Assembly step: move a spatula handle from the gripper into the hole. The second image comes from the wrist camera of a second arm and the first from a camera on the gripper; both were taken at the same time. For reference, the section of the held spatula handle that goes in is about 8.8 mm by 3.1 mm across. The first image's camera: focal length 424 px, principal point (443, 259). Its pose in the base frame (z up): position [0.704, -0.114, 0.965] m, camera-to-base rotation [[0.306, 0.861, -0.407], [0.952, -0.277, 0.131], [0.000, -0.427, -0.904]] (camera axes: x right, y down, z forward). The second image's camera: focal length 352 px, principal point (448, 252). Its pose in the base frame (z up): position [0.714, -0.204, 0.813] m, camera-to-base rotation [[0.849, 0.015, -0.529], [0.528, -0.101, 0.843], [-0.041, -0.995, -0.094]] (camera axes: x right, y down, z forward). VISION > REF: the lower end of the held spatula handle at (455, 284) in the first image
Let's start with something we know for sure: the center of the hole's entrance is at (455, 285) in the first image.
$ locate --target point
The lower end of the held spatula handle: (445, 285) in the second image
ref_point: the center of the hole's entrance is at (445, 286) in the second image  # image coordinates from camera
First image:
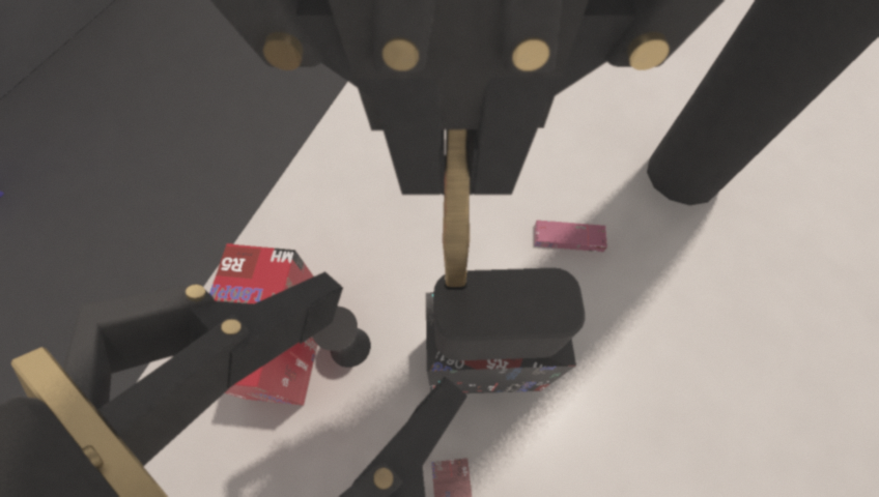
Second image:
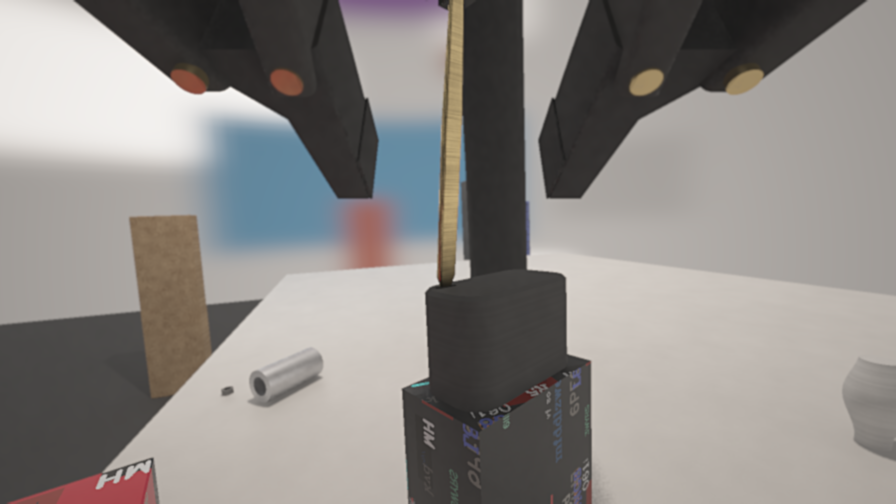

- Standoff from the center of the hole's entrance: 0.3 mm
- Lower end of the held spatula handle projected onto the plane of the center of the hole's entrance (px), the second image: (445, 286)
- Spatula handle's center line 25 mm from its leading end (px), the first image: (455, 270)
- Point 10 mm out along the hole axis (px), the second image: (444, 261)
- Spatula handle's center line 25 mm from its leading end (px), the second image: (447, 224)
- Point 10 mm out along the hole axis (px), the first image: (456, 276)
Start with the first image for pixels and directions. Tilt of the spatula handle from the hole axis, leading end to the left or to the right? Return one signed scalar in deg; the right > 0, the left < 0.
0.8
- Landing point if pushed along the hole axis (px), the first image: (455, 285)
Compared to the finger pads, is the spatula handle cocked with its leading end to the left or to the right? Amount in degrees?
1.5 deg right
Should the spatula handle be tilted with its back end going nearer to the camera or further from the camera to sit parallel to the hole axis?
Further
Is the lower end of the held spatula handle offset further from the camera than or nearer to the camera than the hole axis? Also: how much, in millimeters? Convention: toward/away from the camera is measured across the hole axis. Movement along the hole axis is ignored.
0.1 mm nearer
